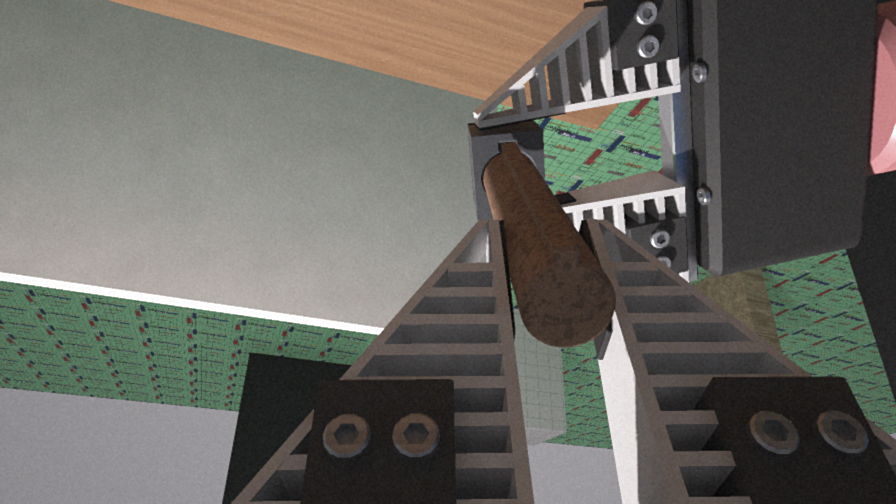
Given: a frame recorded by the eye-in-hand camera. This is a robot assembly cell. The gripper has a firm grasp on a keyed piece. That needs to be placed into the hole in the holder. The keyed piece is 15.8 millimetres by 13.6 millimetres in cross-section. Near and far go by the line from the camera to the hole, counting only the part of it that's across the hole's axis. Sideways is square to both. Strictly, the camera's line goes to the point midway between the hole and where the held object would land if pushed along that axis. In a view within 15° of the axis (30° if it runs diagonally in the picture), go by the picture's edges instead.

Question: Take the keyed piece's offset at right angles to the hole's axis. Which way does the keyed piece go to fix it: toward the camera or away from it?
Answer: Away from the camera, 2 mm.
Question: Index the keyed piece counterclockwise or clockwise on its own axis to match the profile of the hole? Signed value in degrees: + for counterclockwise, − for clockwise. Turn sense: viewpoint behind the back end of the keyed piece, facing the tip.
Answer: 0.0
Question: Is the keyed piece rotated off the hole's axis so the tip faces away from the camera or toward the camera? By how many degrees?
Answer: Away, 0.1°
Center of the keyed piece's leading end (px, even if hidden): (510, 177)
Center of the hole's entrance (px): (509, 177)
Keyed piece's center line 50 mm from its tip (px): (540, 245)
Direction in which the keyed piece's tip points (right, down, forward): [-0.02, -0.35, 0.93]
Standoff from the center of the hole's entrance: 7 mm
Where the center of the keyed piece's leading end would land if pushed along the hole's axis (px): (507, 170)
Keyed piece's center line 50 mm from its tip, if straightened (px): (540, 246)
